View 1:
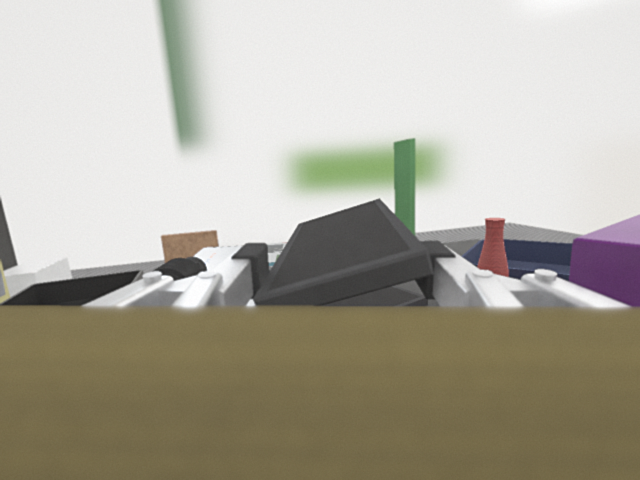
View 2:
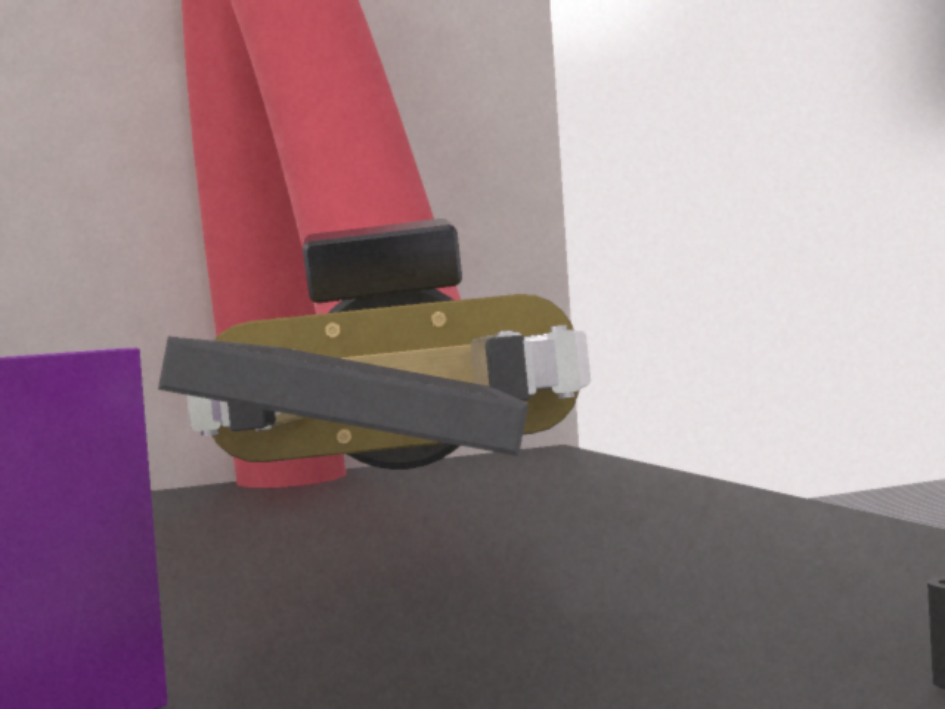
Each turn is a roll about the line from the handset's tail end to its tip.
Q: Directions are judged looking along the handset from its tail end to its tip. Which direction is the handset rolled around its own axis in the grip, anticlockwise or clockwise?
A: Anticlockwise

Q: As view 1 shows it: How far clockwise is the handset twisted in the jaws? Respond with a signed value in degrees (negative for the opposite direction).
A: -17

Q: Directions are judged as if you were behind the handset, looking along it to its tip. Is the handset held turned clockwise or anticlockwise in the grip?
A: Anticlockwise
